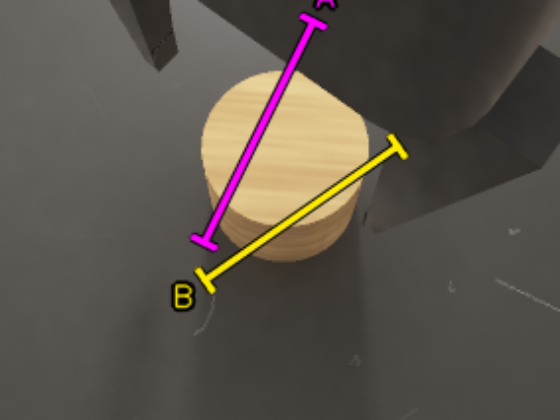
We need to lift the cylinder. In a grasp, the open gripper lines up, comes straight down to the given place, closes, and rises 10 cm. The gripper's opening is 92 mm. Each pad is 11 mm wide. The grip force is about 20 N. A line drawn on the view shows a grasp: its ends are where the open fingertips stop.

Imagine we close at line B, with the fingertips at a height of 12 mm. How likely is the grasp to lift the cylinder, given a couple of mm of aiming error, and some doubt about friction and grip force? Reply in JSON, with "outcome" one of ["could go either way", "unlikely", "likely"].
{"outcome": "likely"}
